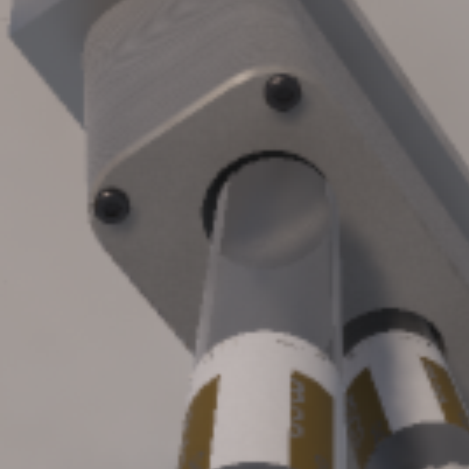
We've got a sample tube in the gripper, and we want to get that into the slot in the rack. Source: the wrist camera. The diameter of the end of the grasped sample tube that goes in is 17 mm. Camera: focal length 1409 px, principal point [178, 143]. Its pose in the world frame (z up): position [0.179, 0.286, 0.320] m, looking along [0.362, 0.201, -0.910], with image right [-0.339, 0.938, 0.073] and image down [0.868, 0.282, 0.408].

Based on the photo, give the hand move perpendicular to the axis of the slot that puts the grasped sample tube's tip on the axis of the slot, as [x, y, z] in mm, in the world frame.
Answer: [3.8, 1.1, 0.0]
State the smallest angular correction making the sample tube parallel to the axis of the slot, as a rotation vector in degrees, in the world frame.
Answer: [-9, -3, 0]
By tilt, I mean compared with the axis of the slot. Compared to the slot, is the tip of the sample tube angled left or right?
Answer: Right.
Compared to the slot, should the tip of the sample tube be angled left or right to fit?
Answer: Left.
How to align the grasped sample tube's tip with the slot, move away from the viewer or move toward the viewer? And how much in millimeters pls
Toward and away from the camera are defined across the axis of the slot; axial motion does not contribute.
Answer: away, 4 mm
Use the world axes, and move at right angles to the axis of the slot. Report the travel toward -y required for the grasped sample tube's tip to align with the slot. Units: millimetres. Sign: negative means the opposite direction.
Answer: -1
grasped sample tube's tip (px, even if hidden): [277, 210]
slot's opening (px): [268, 211]
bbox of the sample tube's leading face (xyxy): [223, 160, 332, 258]
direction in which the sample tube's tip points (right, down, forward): [0.09, -0.41, 0.91]
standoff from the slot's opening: 8 mm
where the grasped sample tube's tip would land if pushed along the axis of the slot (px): [270, 186]
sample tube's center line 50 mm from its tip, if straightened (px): [341, 420]
